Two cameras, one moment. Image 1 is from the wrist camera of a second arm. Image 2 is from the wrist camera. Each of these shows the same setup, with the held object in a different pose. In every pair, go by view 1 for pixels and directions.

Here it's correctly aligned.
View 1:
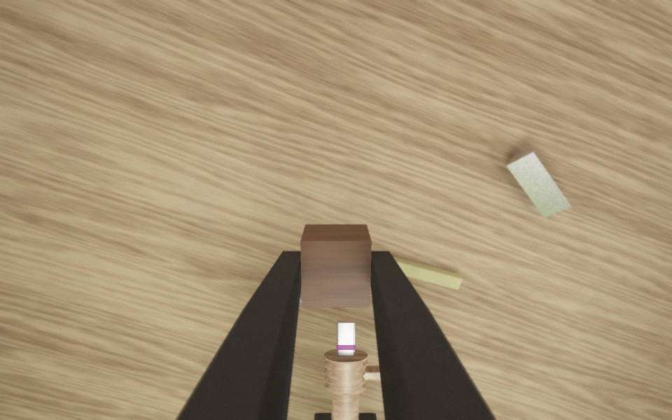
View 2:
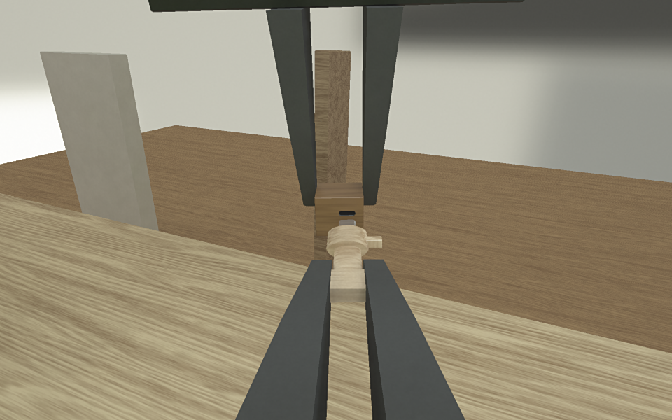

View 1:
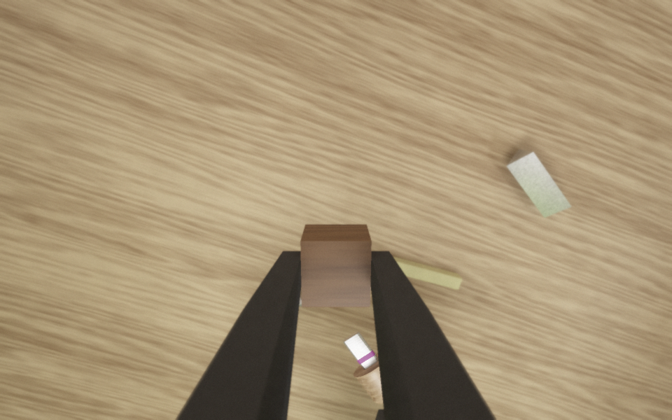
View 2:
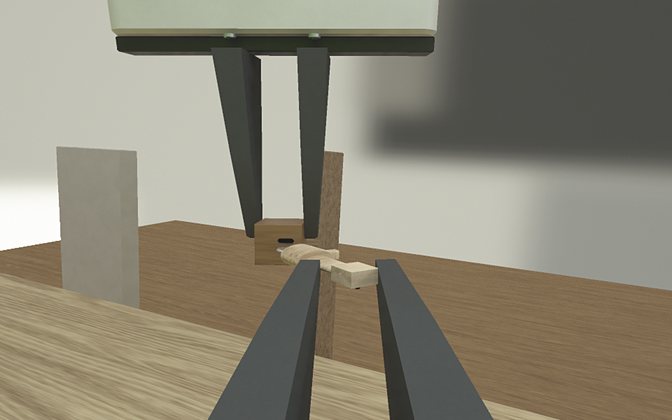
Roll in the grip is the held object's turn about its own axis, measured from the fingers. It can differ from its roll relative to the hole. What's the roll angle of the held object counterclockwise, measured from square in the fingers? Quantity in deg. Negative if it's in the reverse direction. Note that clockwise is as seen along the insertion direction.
-2
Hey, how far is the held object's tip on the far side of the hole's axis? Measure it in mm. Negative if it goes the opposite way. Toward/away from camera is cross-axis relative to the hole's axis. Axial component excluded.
0.5
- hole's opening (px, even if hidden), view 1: (346, 297)
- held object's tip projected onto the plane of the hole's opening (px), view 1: (350, 296)

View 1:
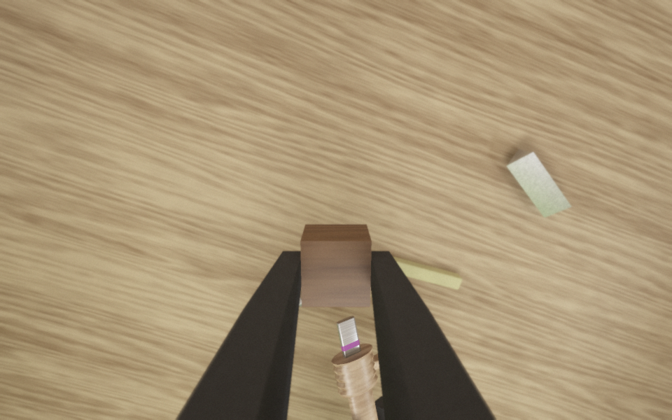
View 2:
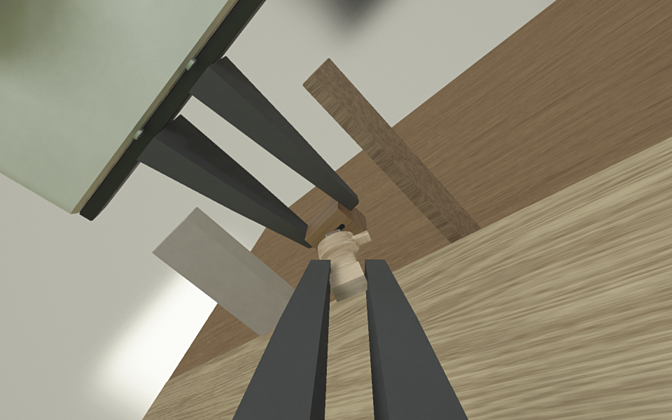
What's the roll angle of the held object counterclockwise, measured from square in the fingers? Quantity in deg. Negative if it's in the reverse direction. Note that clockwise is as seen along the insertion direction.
21
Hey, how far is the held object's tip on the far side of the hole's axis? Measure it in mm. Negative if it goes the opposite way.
-2.8
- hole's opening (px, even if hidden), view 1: (346, 297)
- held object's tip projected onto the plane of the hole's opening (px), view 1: (345, 300)

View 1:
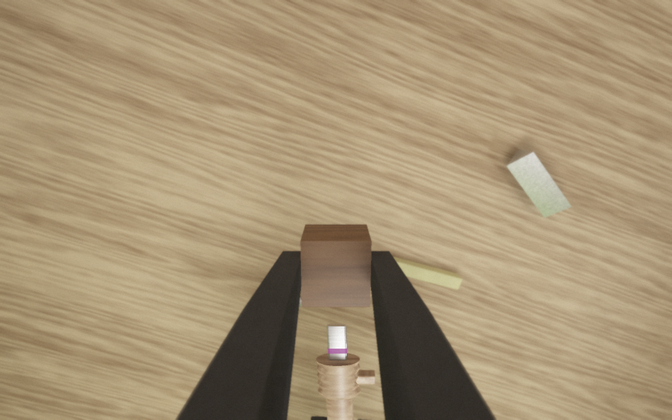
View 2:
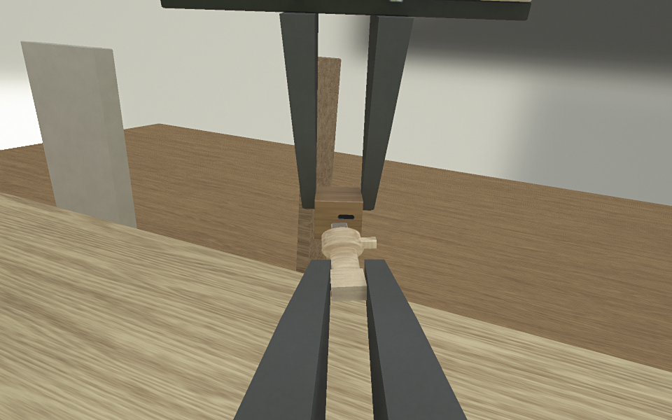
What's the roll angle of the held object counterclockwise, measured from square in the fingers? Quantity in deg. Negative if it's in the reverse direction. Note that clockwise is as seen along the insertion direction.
0
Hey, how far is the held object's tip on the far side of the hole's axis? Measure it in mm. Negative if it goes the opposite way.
-0.6
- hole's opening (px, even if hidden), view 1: (346, 297)
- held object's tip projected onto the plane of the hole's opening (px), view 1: (336, 297)
